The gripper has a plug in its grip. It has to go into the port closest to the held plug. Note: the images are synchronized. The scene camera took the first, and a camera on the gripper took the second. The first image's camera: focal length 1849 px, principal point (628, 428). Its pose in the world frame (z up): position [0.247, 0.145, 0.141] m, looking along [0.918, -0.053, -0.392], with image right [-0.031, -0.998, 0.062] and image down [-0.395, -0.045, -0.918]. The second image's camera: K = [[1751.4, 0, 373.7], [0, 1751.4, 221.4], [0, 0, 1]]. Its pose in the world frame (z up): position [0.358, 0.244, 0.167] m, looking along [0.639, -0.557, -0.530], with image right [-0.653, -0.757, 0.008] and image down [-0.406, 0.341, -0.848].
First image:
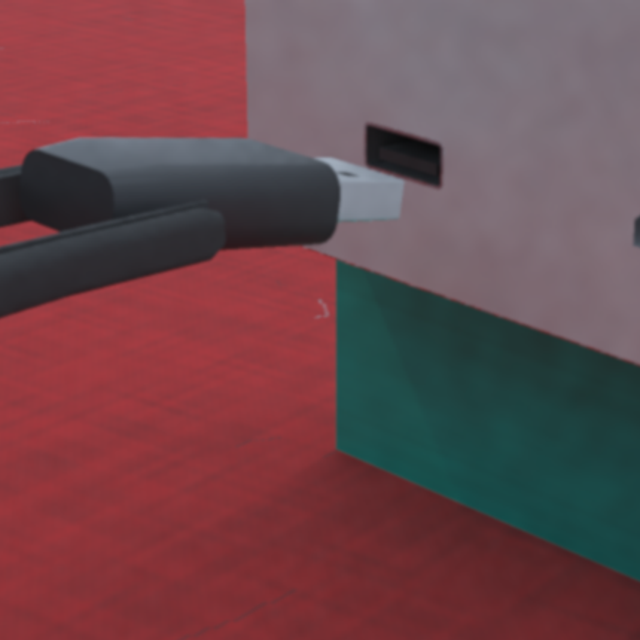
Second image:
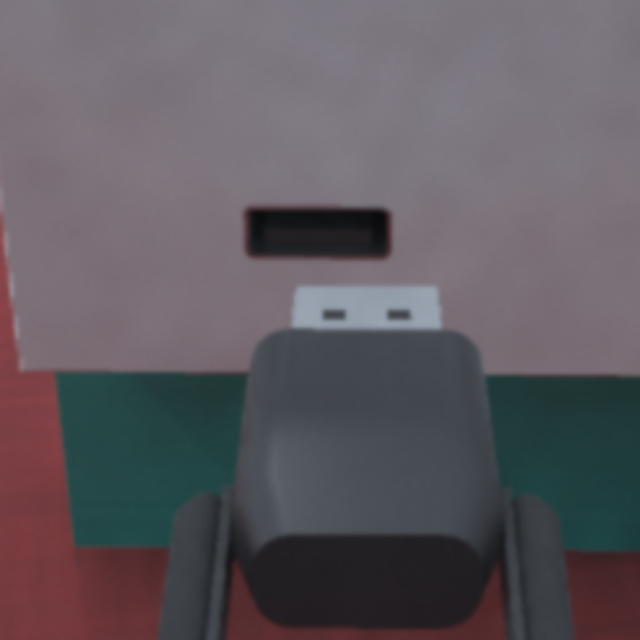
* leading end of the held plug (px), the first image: (365, 188)
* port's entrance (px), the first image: (403, 155)
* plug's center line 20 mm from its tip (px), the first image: (227, 192)
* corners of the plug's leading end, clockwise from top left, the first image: (331, 157), (405, 180), (400, 219), (326, 196)
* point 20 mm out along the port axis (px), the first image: (272, 184)
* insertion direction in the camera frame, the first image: [0.63, -0.27, 0.73]
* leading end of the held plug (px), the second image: (366, 309)
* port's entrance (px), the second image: (317, 232)
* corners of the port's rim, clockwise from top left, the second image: (246, 208), (388, 209), (387, 256), (248, 255)
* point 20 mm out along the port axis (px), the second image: (310, 367)
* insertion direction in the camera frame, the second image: [0.00, -0.53, 0.85]
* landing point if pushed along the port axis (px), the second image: (366, 244)
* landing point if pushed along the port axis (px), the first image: (429, 172)

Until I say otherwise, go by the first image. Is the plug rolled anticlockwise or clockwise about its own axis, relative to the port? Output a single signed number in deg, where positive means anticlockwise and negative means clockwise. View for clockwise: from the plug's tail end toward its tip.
0

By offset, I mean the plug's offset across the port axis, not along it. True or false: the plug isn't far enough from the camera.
True

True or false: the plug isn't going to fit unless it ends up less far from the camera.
False

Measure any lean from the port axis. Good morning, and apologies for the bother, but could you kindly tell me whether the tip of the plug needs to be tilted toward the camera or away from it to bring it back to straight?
Toward

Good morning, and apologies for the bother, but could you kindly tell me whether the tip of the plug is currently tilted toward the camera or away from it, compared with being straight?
Away

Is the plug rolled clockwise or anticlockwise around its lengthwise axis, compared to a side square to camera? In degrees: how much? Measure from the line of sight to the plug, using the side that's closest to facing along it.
14° clockwise

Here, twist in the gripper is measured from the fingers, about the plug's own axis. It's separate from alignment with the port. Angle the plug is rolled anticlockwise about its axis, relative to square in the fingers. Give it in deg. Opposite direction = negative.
0

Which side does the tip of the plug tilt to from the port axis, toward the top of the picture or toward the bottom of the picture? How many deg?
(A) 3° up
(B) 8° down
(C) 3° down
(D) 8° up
B
